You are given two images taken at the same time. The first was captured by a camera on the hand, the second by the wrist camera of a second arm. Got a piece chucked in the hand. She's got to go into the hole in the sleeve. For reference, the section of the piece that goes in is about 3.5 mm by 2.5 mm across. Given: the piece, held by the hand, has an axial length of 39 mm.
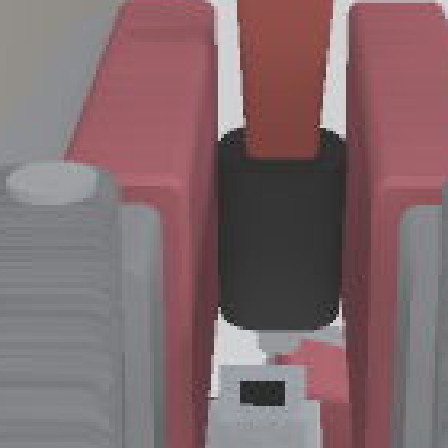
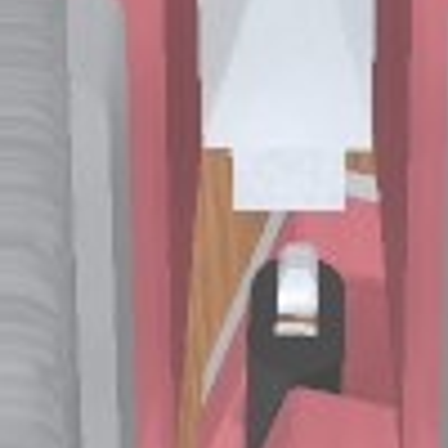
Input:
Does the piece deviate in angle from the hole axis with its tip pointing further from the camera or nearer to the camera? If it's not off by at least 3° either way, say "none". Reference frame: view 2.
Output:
none
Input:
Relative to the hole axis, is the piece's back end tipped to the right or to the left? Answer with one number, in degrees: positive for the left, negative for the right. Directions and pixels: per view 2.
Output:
2
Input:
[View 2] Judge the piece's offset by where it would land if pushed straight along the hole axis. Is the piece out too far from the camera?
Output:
No
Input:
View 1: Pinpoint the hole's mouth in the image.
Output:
[262, 393]
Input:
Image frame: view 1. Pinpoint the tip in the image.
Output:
[278, 348]
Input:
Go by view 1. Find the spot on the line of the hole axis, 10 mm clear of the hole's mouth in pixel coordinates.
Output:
[262, 312]
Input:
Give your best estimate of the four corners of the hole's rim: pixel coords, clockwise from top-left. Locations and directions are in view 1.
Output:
[240, 381], [284, 381], [284, 405], [239, 405]
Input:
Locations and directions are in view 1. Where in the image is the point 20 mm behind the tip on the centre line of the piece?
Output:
[281, 160]
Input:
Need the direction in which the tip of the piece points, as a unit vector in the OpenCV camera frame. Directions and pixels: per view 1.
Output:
[-0.02, 0.81, 0.59]
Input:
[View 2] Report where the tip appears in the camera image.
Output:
[299, 256]
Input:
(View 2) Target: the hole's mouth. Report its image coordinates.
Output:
[290, 165]
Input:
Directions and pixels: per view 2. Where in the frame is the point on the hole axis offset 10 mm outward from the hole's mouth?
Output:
[291, 282]
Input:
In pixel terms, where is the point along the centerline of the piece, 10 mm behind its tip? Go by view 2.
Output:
[294, 367]
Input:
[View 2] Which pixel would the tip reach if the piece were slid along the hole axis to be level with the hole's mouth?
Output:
[298, 182]
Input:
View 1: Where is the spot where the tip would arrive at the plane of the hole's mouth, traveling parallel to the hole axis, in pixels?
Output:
[277, 397]
